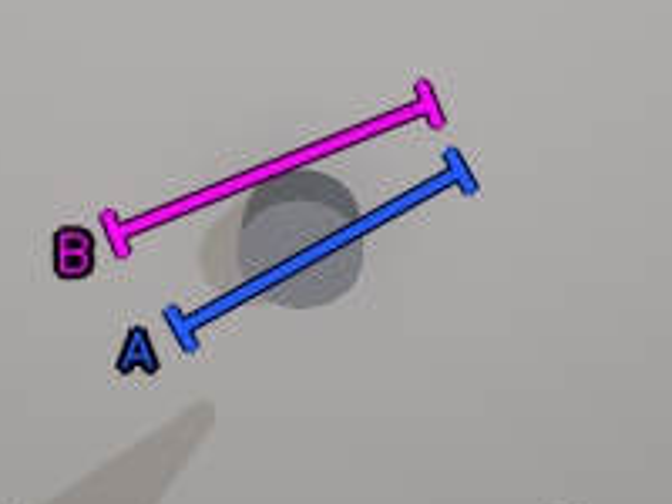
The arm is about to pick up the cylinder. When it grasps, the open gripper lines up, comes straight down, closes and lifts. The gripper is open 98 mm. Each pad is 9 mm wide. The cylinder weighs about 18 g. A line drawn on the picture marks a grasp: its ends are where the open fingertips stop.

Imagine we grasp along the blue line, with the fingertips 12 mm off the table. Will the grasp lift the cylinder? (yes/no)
yes
